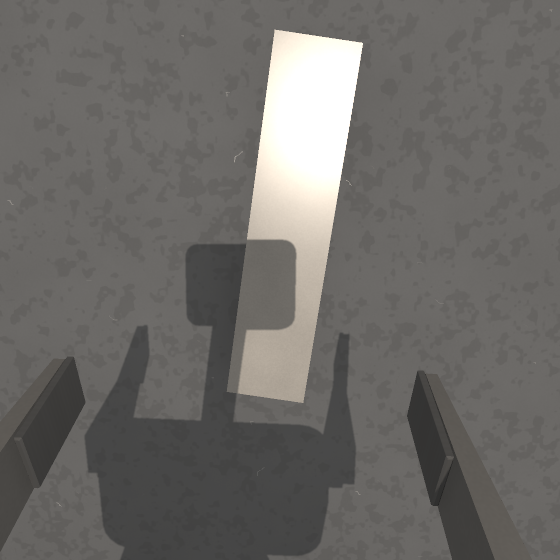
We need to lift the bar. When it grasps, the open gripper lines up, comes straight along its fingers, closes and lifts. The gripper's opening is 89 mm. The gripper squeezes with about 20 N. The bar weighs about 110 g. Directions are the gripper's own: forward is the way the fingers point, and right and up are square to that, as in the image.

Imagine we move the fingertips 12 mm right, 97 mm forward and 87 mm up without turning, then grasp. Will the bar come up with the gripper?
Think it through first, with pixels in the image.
Open fingertips: (176, 7) and (428, 14)
Their height above the table: 40 mm
Way in: clear.
Between the pads: nothing. They close 16 mm short of it.
Answer: No
